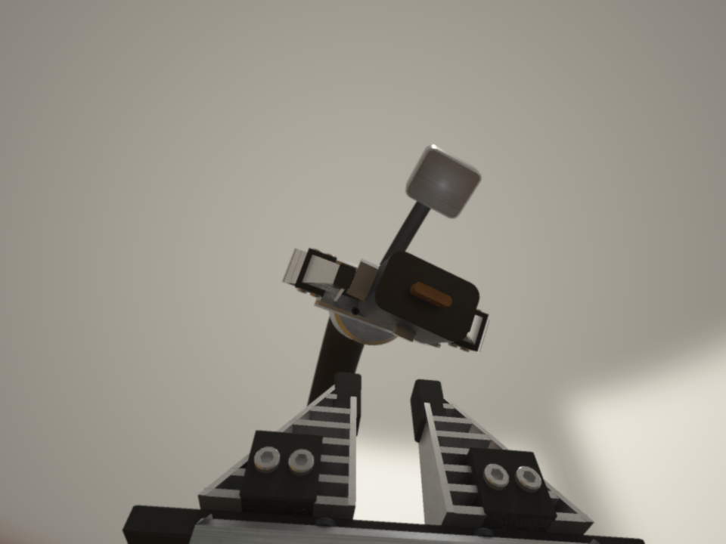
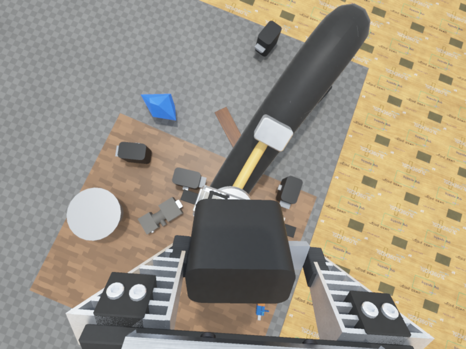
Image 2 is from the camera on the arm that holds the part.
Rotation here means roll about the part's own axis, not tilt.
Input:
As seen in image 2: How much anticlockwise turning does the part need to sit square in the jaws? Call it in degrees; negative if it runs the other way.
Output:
-5
